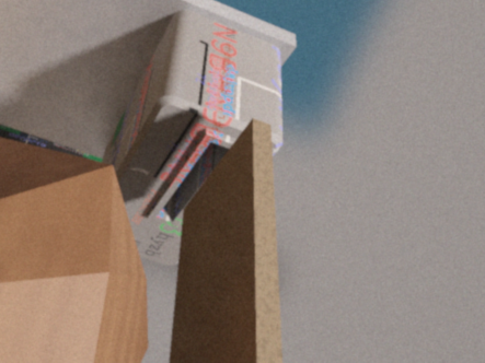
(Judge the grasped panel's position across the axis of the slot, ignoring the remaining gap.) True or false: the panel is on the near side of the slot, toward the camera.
True
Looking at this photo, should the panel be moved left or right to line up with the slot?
It should be moved left.
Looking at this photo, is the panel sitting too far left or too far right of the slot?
It's sitting too far right.
